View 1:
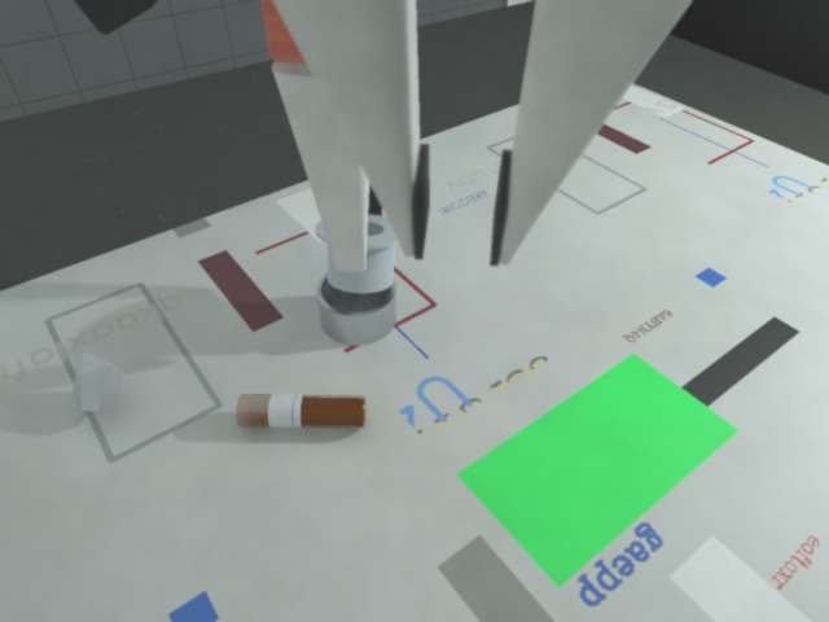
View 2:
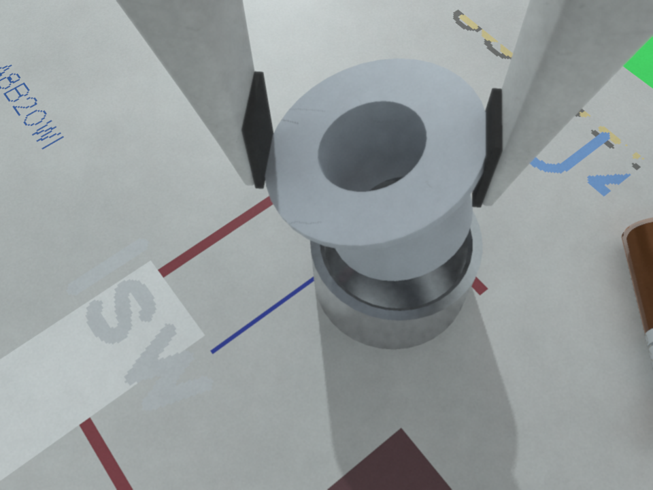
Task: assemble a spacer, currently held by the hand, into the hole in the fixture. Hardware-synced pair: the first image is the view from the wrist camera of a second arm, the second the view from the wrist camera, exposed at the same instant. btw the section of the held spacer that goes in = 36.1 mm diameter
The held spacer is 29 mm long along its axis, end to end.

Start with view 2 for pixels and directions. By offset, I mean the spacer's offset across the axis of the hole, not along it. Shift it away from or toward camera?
Toward

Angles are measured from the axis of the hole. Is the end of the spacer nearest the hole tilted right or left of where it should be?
right

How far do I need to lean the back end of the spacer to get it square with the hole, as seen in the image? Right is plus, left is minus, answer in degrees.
16.4°

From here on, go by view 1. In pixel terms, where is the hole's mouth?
(356, 288)

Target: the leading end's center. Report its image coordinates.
(360, 278)

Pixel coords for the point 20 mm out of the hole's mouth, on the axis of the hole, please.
(354, 260)

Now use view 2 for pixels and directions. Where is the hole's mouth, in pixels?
(395, 239)

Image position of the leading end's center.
(399, 215)

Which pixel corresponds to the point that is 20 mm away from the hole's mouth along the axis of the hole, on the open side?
(402, 199)

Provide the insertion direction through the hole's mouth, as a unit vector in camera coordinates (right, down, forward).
[0.03, 0.45, 0.89]

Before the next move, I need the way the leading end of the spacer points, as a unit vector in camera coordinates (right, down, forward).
[0.31, 0.47, 0.83]

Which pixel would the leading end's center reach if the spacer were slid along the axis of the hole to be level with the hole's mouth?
(397, 229)

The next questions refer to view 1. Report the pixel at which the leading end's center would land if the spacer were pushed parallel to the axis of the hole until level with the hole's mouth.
(361, 288)

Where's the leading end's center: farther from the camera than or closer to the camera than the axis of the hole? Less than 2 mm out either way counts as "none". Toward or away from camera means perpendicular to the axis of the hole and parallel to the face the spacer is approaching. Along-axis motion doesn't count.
none
